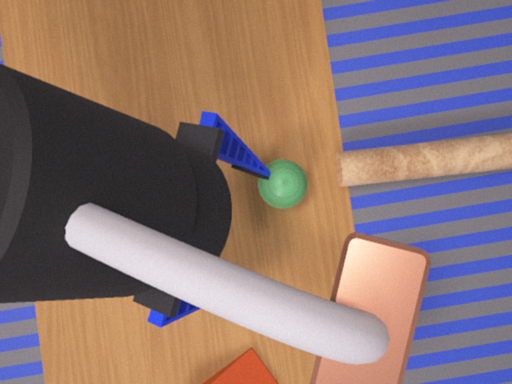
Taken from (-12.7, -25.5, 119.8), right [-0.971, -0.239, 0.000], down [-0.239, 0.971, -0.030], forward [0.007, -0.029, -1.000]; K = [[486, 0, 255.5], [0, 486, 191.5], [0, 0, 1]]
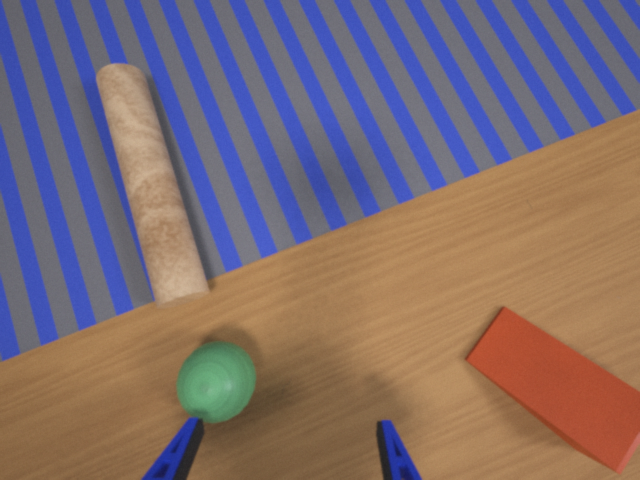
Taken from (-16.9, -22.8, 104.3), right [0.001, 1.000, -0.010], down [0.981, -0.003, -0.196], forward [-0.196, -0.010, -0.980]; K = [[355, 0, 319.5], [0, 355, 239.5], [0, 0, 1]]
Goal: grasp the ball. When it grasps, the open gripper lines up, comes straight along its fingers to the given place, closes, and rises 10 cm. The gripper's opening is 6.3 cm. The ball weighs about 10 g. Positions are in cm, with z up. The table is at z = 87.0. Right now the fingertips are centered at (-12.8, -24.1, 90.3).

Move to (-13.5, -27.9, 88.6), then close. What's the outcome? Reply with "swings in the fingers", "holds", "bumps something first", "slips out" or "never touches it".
holds

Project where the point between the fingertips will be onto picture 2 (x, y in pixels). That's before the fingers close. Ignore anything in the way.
(201, 395)
